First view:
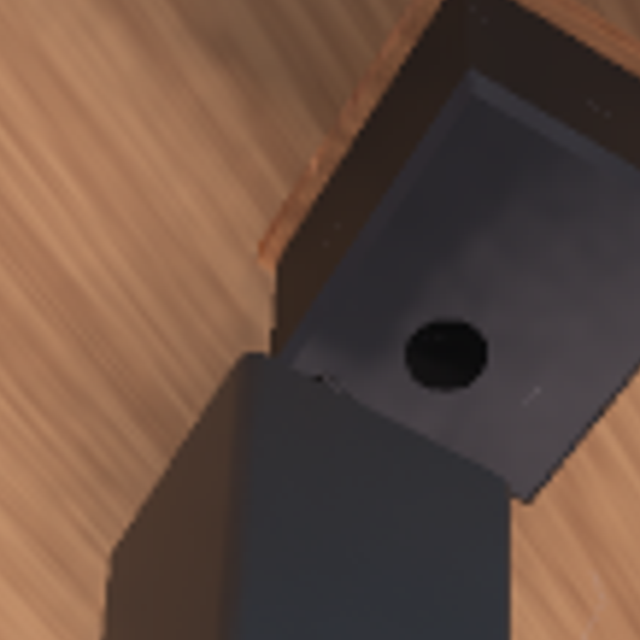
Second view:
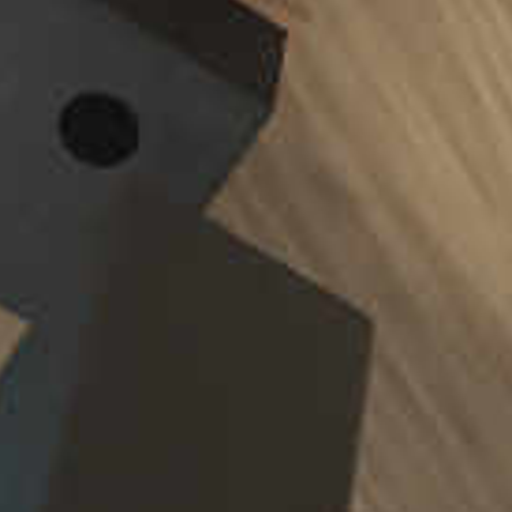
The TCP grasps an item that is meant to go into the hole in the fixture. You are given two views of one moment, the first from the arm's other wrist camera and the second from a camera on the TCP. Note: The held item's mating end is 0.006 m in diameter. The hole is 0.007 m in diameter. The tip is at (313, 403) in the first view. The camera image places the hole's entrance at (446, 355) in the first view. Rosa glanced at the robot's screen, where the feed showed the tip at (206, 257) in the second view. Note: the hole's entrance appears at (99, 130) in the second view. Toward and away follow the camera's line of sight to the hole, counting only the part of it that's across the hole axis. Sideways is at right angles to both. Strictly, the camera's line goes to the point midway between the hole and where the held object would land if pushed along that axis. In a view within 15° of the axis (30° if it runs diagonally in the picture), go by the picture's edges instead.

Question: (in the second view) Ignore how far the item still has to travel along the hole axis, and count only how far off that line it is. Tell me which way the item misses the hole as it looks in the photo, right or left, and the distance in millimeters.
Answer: Right, 11.4 millimeters
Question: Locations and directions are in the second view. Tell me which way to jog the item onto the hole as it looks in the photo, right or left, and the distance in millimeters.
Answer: Left, 11.4 millimeters
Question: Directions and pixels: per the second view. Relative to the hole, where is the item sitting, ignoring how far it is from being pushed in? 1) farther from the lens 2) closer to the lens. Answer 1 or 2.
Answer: 1
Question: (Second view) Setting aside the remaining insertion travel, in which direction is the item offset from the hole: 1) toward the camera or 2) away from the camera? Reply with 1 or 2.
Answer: 2
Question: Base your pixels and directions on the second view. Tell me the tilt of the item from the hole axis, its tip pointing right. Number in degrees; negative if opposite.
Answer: 0
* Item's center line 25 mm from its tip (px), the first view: (302, 608)
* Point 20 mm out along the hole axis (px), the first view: (451, 497)
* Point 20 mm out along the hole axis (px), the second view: (62, 235)
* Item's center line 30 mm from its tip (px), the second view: (163, 457)
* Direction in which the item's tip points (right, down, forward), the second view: [-0.05, -0.55, 0.83]
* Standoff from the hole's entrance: 14.0 mm
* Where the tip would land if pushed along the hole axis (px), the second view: (222, 183)
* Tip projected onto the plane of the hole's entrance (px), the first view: (318, 308)
